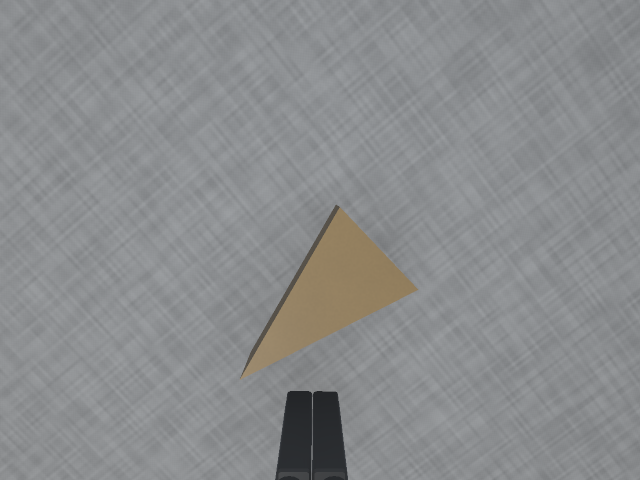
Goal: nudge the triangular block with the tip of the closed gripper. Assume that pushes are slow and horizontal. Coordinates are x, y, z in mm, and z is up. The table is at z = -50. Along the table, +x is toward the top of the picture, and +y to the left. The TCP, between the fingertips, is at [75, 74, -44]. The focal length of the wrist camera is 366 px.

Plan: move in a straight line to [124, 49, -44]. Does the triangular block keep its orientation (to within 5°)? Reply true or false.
false

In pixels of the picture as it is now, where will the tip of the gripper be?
[394, 266]

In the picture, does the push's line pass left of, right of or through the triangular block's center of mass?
Right of it
